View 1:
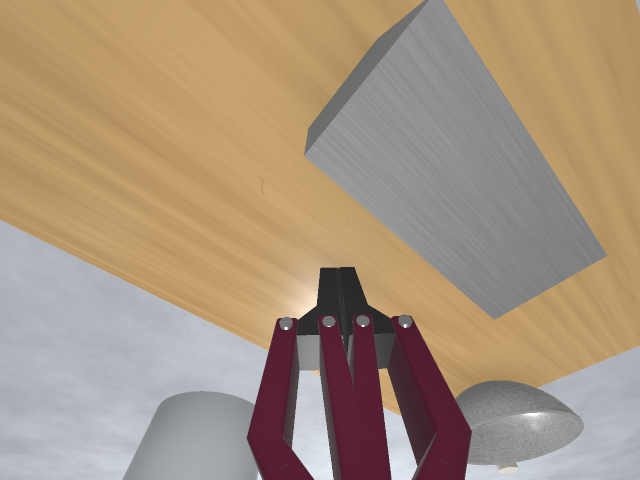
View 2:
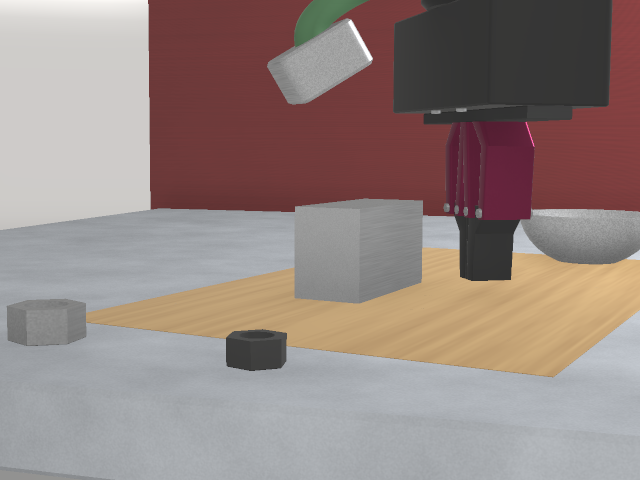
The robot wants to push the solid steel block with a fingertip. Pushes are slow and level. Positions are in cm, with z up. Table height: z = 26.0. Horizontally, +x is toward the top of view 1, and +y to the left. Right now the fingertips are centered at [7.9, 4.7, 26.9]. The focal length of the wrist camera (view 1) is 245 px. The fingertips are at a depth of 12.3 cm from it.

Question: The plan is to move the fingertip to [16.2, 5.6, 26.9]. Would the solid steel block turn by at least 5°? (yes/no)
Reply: yes

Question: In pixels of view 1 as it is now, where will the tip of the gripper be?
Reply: [317, 91]

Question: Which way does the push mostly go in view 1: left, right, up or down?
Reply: up

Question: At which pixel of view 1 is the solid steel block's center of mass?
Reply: [437, 183]

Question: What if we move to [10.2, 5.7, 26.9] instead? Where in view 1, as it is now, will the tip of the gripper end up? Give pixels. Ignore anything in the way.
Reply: [317, 246]
